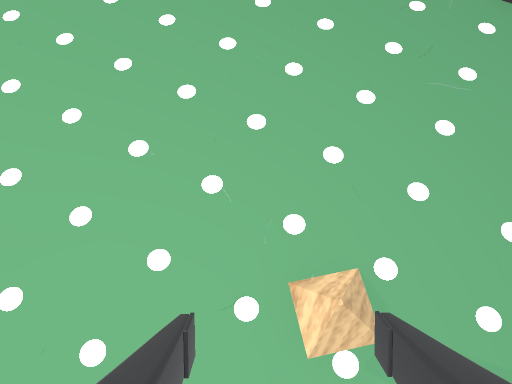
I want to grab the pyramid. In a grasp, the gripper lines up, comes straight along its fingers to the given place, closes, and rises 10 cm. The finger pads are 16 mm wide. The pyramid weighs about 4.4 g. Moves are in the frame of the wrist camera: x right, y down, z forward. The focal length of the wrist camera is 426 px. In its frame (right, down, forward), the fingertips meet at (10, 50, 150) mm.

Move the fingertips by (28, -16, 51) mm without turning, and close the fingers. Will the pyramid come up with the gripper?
No.

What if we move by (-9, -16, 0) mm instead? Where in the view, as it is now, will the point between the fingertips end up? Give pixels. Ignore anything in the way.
(258, 286)

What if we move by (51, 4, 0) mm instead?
(431, 344)
